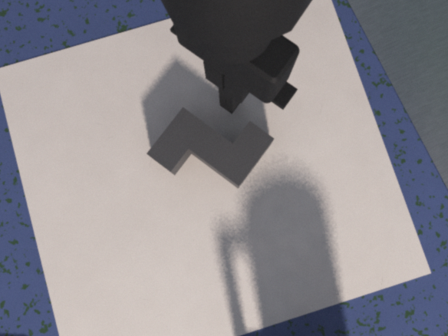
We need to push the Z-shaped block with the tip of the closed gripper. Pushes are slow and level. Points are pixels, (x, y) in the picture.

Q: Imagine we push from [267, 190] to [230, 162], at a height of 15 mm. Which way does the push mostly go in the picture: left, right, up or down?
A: left

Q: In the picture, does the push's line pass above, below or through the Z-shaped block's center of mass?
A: Through it

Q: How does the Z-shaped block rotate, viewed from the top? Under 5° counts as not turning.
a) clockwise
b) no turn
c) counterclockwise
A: b
